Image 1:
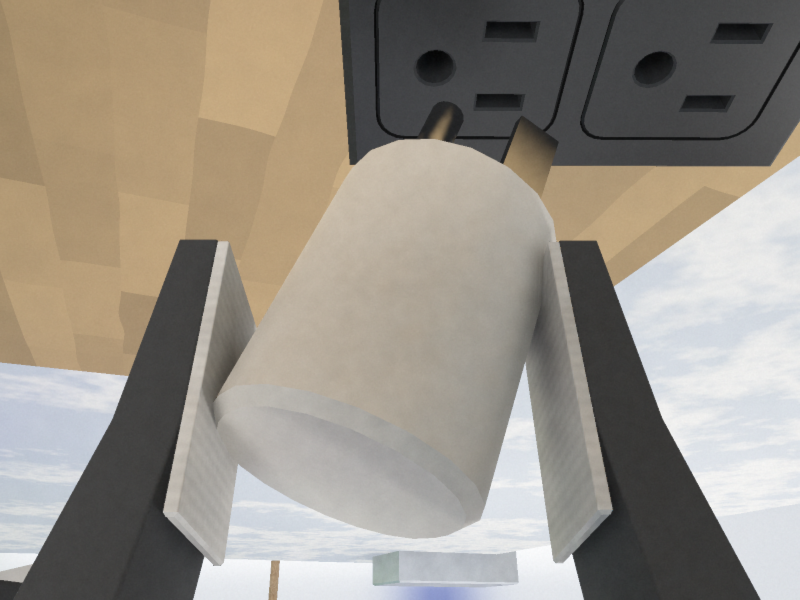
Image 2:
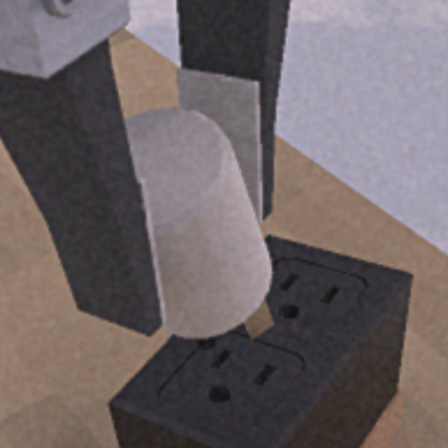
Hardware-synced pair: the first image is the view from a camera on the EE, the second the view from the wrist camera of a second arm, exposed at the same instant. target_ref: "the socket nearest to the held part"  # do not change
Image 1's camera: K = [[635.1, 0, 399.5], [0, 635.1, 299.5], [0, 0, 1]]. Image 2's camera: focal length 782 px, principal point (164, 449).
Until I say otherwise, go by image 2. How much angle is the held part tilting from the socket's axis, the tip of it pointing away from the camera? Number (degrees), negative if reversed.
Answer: +16
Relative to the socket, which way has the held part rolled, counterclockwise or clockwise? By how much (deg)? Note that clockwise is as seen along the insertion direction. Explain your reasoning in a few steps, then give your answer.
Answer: Across its tip, its midline runs from (199, 348) to (256, 305)
Matched to the socket, that would run from (211, 356) to (244, 298)
So it's rolled about 27° clockwise
Answer: Clockwise, 27°
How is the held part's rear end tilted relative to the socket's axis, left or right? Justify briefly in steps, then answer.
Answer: Tip at (228, 327)
50 mm back along its center line: (156, 179)
If it were straight, that would be at (209, 118)
The difference has a component of 56.8 px left
At about 5.54 px/mm, that's 56.8 / 5.54 = 10.3 mm
Its rear end leans asin(10.3 / 50) = 12° that way, so its tip points right
Answer: Left
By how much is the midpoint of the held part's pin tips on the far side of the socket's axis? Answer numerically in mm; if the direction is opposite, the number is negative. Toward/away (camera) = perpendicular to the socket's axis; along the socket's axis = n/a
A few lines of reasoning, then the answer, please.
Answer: Image 2: tip at (228, 327), socket at (231, 378)
Image 1: tip at (482, 137), socket at (472, 68)
Let g be the gap along the axis, d the offset away from image 2's camera, and s the offset to the right in image 2
s ≈ 0.1 mm
In image 2 it looks 11.9 mm out along the axis: 0.72 g + 0.69 d = 11.9
In image 1 it looks 0.2 mm across the axis (right is positive): 0.92 d + 0.39 s = 0.2
Solving: g = 16.4 mm, d = 0.2 mm
Answer: +0.2
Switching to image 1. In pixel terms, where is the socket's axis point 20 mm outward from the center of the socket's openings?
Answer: (482, 155)
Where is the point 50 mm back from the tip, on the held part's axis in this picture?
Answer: (349, 448)
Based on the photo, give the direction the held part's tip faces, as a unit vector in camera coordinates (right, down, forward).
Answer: [0.34, -0.76, 0.56]
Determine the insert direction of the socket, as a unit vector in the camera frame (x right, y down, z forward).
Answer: [-0.01, -0.81, 0.58]
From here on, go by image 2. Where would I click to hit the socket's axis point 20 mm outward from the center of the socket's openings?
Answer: (226, 315)
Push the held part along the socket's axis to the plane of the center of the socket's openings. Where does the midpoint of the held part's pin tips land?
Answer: (232, 377)
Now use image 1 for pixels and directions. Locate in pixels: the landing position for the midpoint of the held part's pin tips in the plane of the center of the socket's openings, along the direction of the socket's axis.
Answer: (473, 68)
